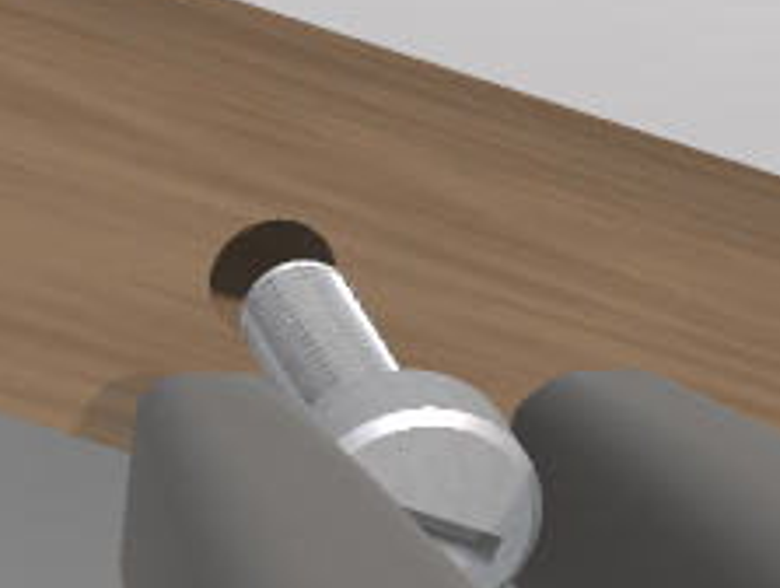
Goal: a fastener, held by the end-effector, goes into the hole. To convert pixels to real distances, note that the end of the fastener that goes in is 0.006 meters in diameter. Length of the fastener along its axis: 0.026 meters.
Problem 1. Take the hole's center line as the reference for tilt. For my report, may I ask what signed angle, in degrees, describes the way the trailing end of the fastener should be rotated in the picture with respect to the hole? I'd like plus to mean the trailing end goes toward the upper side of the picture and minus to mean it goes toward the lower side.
+2°

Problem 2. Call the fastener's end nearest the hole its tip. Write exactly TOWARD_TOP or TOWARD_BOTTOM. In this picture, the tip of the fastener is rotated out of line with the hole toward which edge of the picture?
TOWARD_TOP

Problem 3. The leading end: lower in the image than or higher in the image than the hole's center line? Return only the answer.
Higher

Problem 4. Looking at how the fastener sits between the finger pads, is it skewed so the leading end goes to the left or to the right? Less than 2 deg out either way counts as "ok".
Right

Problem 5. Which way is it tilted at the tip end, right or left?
right

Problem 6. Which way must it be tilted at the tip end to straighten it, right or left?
left
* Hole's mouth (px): x=272, y=279
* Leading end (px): x=297, y=310
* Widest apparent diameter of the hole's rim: 131 px
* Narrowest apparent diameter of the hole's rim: 113 px
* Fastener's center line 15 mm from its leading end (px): x=362, y=426
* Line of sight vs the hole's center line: 25 deg
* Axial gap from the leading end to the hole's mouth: 11.5 mm
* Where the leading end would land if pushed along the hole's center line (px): x=245, y=238
